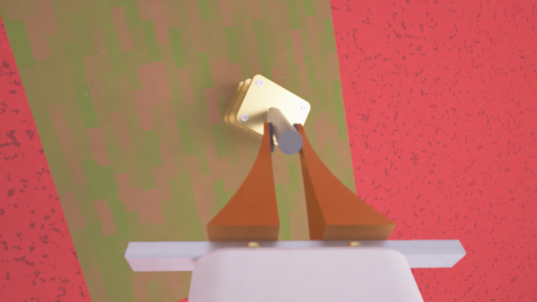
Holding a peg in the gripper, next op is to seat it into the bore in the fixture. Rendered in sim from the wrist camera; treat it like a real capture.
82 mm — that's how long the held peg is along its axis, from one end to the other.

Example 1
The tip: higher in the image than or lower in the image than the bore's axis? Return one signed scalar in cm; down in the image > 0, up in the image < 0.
-0.01
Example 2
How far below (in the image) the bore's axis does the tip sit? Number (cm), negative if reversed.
-0.01
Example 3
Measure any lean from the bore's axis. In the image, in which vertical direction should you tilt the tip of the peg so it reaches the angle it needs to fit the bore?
Down
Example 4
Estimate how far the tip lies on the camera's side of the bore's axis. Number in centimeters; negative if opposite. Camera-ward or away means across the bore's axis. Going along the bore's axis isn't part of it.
0.10
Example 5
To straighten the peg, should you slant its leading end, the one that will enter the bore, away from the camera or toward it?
toward
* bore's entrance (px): (273, 115)
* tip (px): (274, 115)
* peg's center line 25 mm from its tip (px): (277, 121)
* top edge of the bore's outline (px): (273, 107)
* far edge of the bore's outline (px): (281, 115)
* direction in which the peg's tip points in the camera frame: [-0.05, -0.26, 0.96]
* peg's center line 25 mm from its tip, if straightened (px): (289, 114)
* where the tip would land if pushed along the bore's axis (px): (272, 115)
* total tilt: 21 deg
